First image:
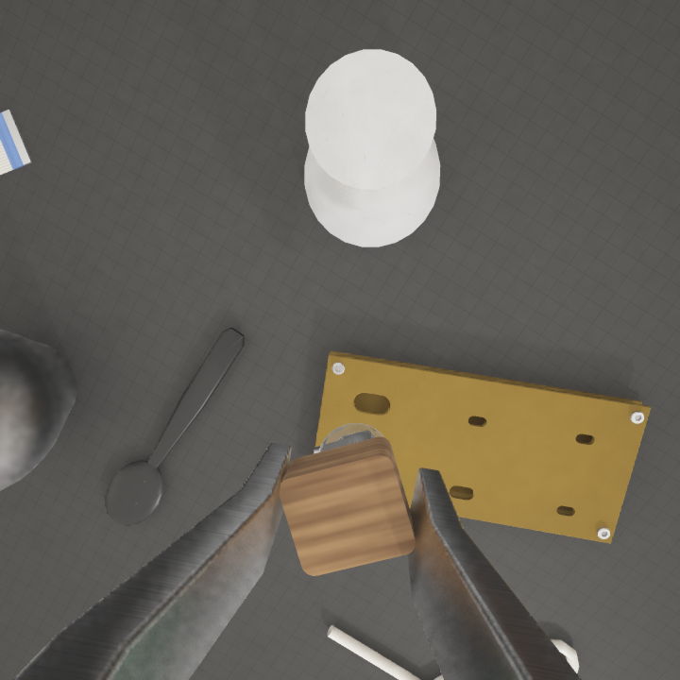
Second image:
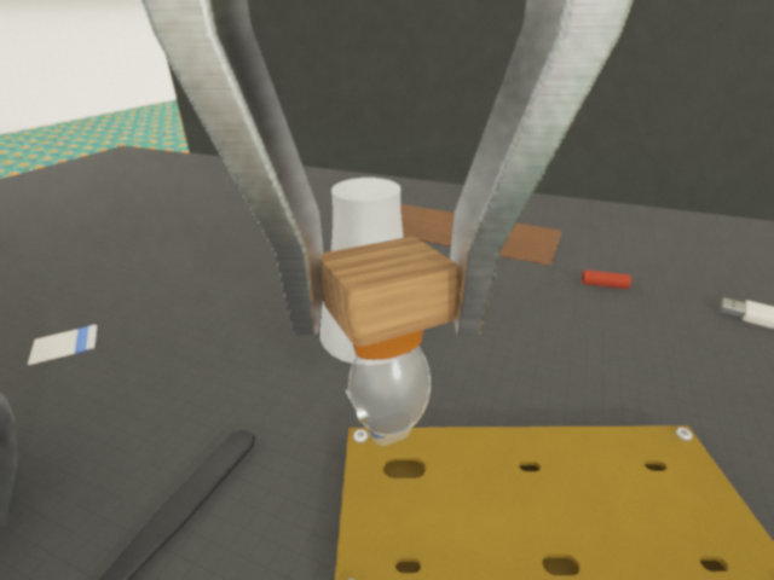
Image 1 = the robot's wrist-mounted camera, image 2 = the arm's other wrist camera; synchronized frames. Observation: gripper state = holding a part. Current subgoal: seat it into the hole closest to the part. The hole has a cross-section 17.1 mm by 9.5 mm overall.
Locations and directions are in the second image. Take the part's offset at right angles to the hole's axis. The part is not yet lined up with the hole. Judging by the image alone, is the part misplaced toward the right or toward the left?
Toward the left
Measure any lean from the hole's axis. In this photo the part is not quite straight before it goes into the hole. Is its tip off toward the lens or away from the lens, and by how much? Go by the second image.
Toward the lens, 4.8°
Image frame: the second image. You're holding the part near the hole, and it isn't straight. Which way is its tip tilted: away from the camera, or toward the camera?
toward
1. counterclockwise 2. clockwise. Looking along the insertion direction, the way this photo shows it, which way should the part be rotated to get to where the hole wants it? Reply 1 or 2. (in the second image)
2
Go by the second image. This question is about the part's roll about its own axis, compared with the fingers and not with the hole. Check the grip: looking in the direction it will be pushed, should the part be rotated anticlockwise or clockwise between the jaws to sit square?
It should be rotated clockwise between the jaws.
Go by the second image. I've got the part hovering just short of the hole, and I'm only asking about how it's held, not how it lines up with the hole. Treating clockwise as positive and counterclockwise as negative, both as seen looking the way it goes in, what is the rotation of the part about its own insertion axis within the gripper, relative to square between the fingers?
-25.4°
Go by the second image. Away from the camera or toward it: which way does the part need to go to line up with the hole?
away
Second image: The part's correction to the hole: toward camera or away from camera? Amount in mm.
Away from camera, 7.5 mm.
